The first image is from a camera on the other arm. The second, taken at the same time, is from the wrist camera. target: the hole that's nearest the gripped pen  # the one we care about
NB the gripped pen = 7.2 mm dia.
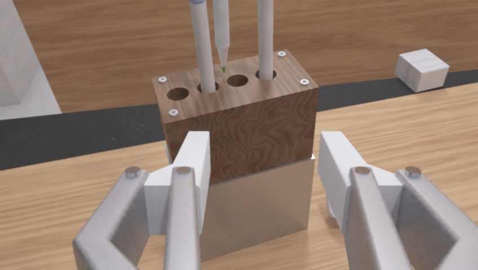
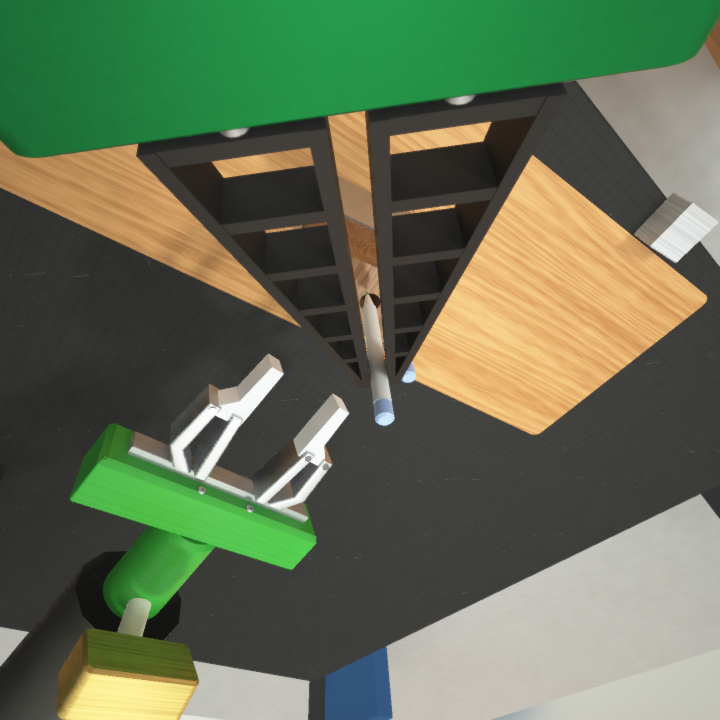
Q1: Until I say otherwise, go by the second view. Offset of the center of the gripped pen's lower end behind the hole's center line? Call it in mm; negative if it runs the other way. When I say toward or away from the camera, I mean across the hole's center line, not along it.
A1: -8.1
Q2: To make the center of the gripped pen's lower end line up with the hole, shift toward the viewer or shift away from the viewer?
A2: Away
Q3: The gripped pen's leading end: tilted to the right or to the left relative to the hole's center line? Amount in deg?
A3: 1° left
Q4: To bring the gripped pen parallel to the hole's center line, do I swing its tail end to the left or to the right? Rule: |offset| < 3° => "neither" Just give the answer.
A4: neither
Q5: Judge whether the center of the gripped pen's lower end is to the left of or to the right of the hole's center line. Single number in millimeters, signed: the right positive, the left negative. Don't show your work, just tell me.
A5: -0.9
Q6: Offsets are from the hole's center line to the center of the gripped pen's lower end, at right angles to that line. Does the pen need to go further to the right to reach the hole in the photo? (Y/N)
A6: Y
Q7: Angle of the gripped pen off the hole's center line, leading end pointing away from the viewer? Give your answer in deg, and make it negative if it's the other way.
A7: -2
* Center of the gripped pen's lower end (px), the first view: (224, 72)
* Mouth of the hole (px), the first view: (237, 80)
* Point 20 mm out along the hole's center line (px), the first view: (235, 46)
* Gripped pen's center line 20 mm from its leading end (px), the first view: (222, 38)
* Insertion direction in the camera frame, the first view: [0.05, 0.75, 0.66]
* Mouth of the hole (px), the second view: (369, 302)
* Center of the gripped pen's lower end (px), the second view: (366, 292)
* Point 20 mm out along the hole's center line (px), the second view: (372, 323)
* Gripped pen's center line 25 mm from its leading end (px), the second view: (370, 319)
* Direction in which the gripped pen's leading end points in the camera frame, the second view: [-0.06, -0.66, 0.75]
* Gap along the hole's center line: 2.4 mm
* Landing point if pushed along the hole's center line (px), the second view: (366, 289)
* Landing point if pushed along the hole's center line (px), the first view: (224, 76)
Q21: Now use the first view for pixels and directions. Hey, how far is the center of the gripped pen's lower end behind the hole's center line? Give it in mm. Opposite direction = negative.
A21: +4.6
